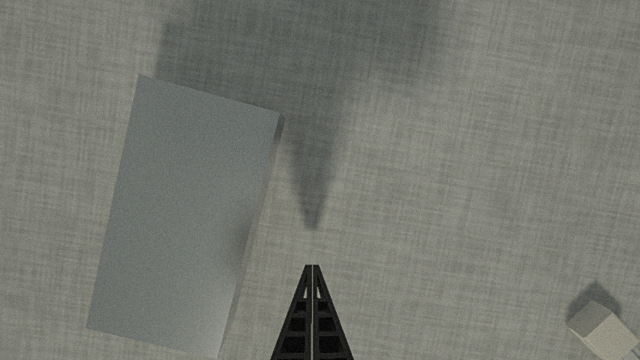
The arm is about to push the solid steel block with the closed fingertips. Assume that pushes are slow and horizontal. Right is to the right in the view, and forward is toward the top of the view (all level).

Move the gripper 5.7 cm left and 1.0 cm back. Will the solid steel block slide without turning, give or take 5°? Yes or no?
No
